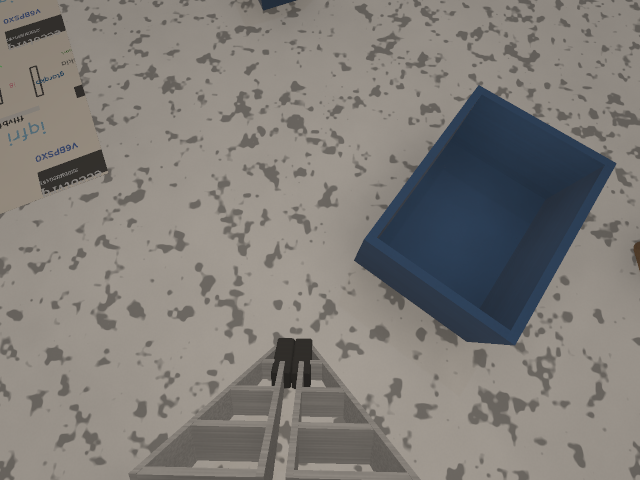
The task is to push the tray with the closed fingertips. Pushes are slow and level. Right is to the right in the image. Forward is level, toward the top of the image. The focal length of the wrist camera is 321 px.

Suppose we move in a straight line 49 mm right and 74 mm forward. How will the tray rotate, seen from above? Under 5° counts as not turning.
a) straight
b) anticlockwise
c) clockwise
c

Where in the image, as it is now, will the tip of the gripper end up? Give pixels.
(403, 180)

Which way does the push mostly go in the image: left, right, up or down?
up

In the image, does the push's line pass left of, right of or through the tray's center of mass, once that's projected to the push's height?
Left of it
